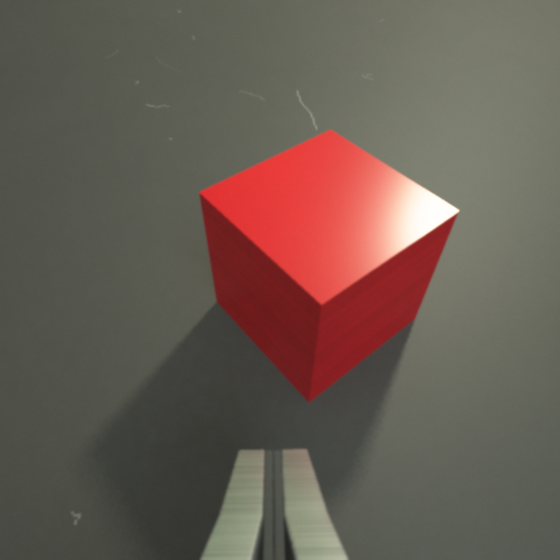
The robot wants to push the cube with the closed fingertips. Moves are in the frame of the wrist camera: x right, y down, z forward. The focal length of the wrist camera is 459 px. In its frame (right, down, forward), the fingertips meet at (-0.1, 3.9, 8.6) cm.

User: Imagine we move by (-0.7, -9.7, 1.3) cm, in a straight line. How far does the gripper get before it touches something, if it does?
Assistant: All the way
